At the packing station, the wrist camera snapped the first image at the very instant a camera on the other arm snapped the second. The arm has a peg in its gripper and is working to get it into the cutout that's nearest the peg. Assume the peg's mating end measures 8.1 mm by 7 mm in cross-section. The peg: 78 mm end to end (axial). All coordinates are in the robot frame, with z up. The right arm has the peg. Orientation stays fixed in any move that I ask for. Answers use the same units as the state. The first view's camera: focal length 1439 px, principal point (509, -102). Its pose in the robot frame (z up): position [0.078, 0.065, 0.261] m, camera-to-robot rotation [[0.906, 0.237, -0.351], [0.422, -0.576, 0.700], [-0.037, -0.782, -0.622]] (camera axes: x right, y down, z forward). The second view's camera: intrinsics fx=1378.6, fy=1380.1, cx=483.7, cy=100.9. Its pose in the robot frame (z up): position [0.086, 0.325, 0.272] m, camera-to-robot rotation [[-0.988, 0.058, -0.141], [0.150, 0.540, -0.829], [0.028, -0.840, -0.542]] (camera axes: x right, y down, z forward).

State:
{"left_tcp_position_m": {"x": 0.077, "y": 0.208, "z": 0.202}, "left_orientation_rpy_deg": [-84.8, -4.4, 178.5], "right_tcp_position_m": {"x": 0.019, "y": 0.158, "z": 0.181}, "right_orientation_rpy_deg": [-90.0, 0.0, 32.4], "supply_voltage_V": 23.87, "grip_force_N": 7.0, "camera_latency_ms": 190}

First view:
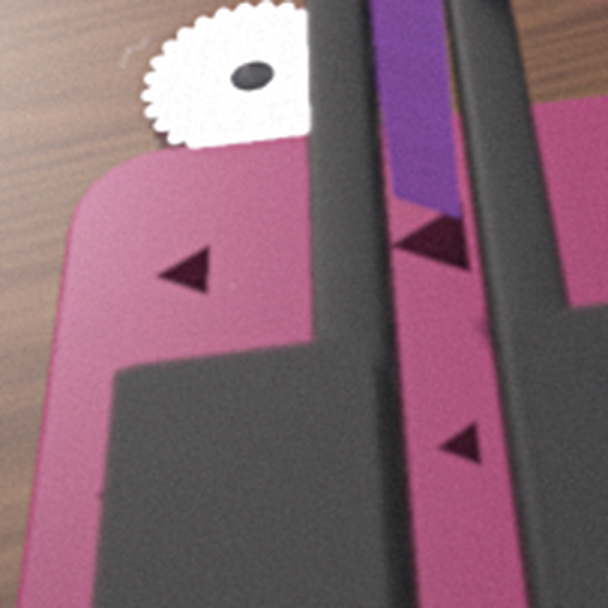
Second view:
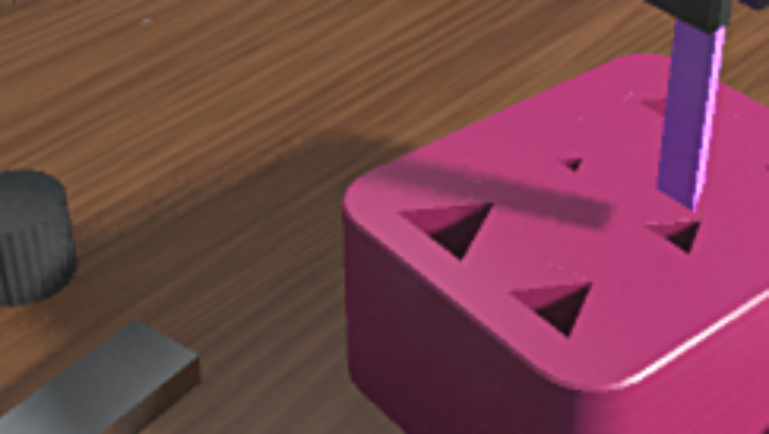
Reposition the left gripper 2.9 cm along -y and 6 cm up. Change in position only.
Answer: {"x": 0.000, "y": -0.029, "z": 0.060}

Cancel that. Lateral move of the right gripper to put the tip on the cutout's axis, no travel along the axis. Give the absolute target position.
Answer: {"x": 0.019, "y": 0.158, "z": 0.181}

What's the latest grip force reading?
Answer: 7.0 N
